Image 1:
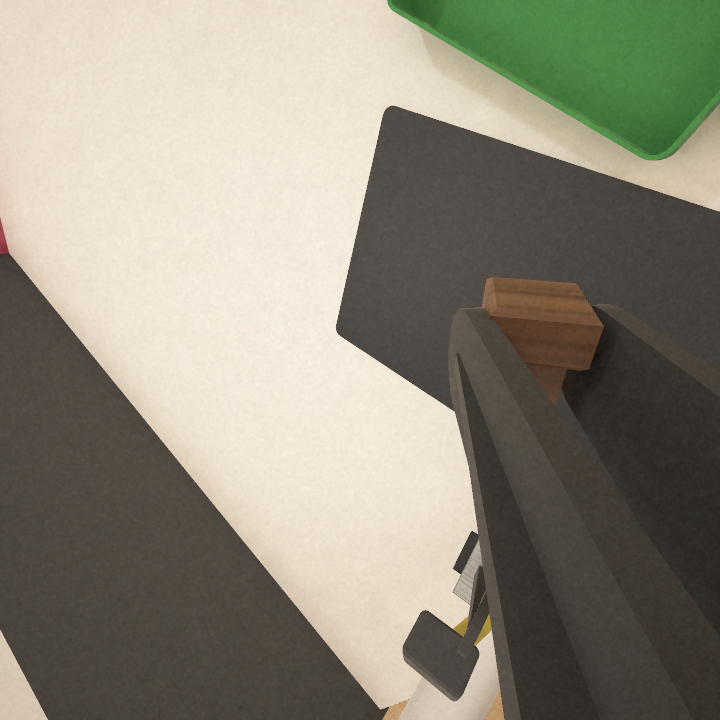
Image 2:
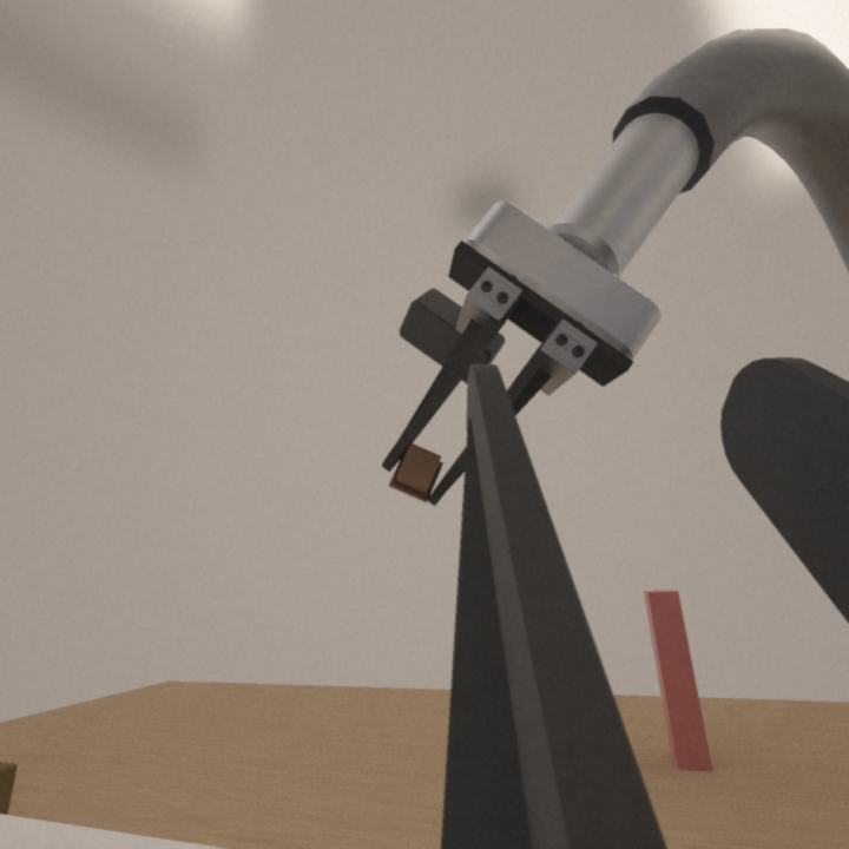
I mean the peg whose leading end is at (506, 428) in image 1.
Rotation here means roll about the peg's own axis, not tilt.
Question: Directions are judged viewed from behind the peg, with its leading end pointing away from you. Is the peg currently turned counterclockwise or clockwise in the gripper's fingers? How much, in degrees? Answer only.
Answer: 13 degrees clockwise
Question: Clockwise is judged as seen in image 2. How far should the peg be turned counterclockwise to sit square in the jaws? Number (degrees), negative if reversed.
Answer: -13
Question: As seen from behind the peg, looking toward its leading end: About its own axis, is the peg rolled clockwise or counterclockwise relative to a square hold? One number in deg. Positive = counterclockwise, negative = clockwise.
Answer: -13
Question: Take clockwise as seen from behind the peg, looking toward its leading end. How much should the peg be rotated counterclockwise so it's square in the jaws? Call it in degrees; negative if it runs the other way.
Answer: 13
